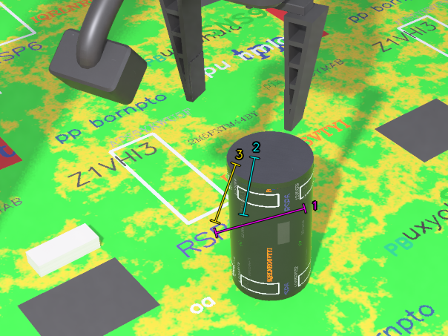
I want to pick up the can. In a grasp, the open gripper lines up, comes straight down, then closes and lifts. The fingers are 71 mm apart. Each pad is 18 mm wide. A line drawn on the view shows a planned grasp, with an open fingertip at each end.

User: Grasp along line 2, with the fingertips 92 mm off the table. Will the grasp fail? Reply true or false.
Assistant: false
